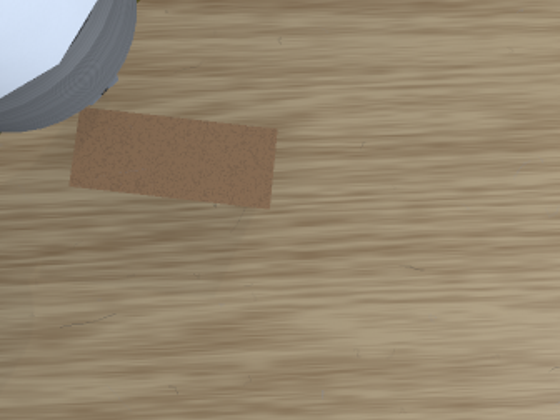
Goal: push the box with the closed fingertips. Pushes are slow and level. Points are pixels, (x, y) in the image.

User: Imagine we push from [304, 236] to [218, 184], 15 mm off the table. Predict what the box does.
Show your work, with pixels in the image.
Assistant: In the image, it goes mostly left.
The center of mass is at [177, 160].
The push's line passes through the center of mass.
Pushing left, through the center of mass, slides it with almost no turn.
Answer: It slides along with almost no turn.
